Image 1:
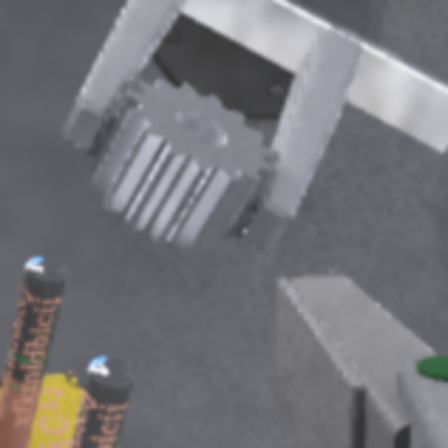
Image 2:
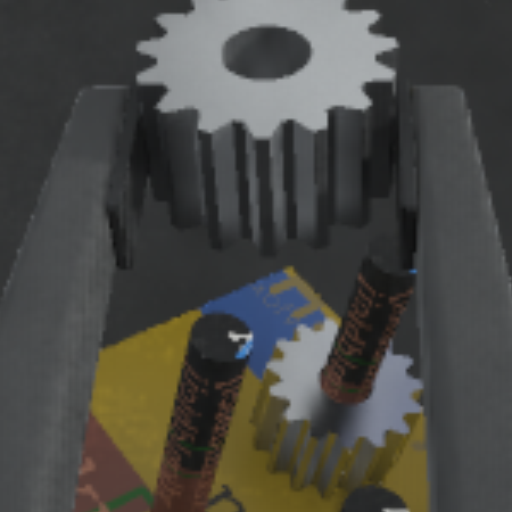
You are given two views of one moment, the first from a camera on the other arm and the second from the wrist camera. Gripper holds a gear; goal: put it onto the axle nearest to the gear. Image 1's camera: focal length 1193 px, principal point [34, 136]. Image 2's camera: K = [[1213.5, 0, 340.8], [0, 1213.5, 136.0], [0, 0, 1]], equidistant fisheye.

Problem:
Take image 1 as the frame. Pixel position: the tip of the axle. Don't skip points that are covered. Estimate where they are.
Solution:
[112, 372]
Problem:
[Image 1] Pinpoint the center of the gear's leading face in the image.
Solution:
[160, 199]
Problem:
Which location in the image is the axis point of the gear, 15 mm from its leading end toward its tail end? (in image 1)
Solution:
[192, 144]
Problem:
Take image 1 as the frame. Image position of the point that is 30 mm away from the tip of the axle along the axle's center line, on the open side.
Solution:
[141, 263]
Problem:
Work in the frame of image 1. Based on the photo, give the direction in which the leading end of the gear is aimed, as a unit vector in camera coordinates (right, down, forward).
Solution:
[-0.38, 0.78, 0.50]
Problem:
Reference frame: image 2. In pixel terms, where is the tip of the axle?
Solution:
[221, 336]
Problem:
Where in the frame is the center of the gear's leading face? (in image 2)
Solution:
[271, 169]
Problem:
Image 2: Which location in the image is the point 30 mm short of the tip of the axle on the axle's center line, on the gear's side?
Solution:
[255, 207]
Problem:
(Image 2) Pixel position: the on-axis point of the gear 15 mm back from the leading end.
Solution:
[267, 80]
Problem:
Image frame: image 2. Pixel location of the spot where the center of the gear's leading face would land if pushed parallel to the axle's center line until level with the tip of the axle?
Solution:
[220, 364]
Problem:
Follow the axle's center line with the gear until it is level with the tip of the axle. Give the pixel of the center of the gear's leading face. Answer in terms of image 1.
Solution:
[118, 358]
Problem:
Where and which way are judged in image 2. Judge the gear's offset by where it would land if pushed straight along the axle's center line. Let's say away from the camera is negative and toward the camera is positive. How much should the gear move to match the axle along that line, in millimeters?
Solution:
-5.6 mm
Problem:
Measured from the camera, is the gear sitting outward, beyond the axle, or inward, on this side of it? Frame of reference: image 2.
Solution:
Inward
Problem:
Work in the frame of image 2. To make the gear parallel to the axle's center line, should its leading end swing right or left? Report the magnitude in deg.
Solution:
left, 13 degrees
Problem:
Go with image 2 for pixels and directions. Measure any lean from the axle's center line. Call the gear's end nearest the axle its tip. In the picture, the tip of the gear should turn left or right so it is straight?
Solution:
left
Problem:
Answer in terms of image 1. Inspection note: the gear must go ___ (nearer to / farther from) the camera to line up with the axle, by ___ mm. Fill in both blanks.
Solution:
Nearer to, 5.7 mm
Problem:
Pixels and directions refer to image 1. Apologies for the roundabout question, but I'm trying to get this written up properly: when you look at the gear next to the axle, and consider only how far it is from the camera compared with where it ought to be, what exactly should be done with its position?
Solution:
Move it closer to the camera
